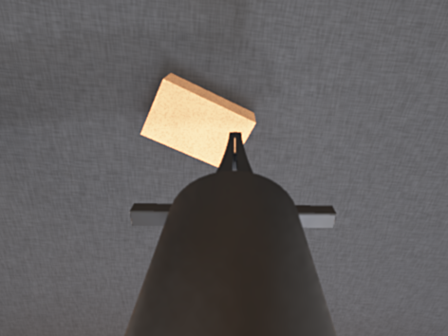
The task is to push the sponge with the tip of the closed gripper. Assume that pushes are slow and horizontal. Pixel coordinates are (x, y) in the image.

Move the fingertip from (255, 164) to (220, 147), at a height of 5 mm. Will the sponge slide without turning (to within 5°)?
No

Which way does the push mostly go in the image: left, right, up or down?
left
